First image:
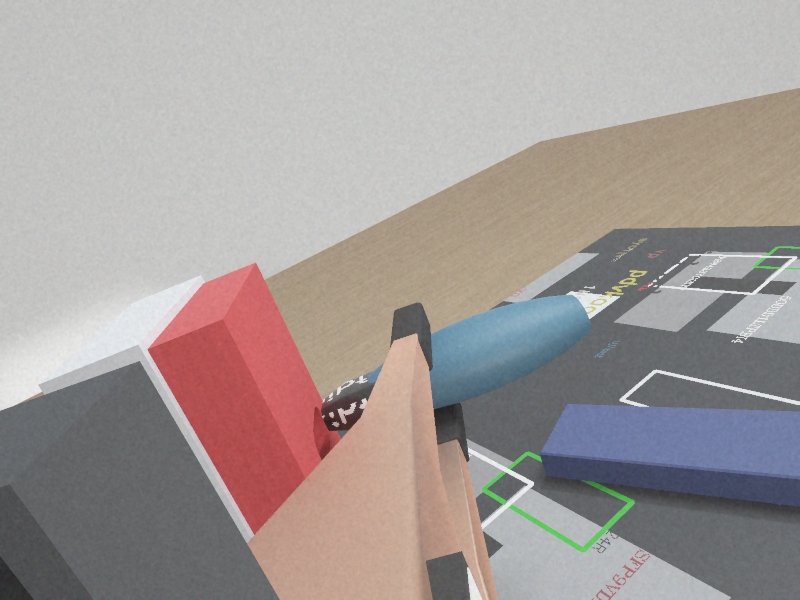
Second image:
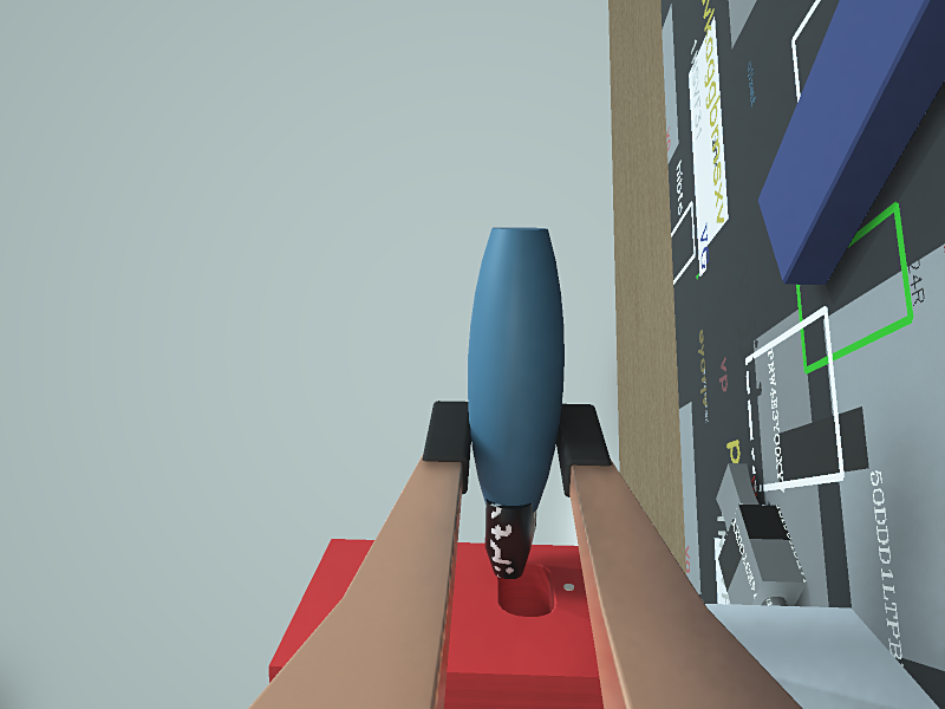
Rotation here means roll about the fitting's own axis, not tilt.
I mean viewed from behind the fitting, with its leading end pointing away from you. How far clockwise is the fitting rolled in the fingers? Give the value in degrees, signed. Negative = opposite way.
9
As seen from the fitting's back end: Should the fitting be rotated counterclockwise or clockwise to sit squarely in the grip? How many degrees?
counterclockwise, 9°
